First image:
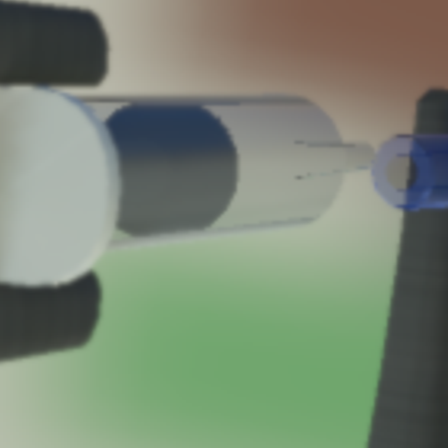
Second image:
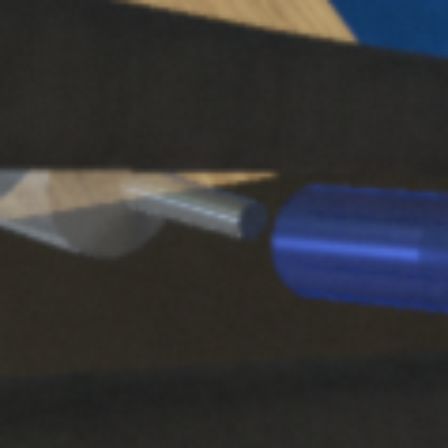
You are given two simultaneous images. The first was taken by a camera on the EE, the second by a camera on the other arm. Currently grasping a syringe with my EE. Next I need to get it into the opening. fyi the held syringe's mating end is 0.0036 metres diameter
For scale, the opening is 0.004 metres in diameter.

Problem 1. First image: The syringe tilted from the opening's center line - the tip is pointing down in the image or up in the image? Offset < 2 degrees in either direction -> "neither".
neither
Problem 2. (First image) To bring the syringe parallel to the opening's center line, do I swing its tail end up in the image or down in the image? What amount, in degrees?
up, 1 degree
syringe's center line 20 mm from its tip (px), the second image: (94, 173)
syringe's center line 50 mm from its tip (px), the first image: (94, 173)
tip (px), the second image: (252, 220)
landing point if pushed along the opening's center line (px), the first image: (409, 155)
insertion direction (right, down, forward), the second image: [0.75, 0.03, -0.66]
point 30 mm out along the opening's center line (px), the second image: (63, 218)
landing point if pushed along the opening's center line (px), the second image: (330, 227)
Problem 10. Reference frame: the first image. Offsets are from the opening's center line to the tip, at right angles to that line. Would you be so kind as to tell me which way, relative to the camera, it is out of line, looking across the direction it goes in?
Toward the camera
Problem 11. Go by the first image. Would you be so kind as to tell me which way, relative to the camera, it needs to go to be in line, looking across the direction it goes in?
Away from the camera
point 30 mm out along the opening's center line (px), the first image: (228, 178)
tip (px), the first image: (363, 156)
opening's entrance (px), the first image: (401, 172)
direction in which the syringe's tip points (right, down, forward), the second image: [0.74, 0.17, -0.65]
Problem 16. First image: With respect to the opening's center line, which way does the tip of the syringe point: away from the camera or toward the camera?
away
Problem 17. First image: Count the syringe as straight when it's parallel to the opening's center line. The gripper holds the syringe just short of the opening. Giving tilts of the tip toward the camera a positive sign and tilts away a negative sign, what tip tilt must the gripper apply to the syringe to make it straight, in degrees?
+8°
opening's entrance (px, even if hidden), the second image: (310, 240)
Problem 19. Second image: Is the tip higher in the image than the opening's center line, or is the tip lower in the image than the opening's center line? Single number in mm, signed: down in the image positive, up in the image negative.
-1.1
